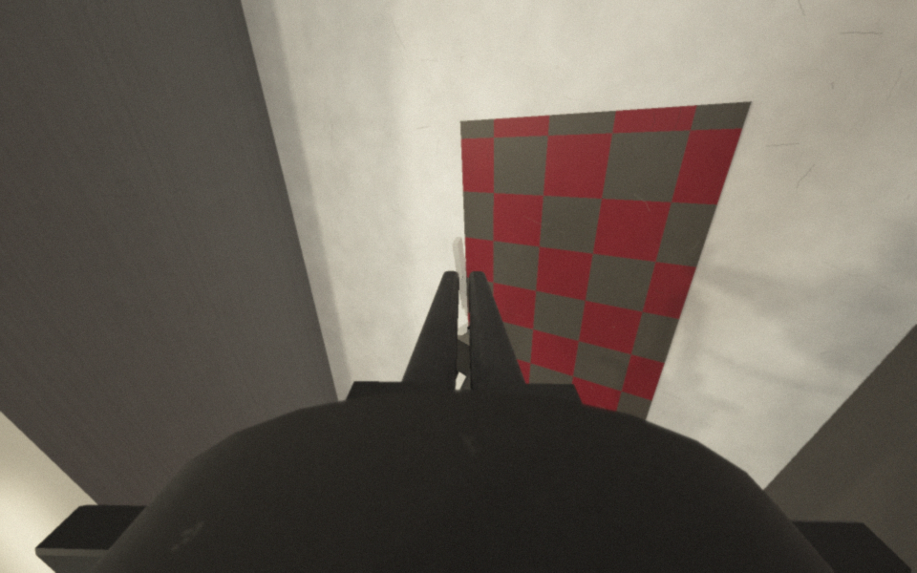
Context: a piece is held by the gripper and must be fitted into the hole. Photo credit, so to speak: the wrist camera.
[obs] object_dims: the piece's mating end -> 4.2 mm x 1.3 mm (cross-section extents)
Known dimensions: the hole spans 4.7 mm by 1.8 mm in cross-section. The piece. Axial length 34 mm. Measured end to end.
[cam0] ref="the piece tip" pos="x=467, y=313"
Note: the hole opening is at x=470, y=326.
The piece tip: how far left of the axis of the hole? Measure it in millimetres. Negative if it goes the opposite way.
1.3

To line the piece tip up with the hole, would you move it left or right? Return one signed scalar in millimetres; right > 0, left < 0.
1.3

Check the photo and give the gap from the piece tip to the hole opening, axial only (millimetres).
6.9 mm

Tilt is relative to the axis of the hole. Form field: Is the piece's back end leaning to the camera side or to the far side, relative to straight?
The back end leans 7° to the camera side.

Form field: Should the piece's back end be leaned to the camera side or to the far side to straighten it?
The back end should be leaned 7° to the far side.

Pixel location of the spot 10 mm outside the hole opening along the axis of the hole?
x=470, y=306

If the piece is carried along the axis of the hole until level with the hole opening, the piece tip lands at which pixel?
x=467, y=326

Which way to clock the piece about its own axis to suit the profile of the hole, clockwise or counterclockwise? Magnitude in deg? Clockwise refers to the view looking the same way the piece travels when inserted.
Can't tell exactly from this view: probably between 47 degrees clockwise and 5 degrees clockwise. A closer look or another angle would help.

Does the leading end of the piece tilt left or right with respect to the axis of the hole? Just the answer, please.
Right

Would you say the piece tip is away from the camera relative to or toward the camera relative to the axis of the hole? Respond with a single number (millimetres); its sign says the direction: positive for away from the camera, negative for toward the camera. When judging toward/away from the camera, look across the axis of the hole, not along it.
-0.1
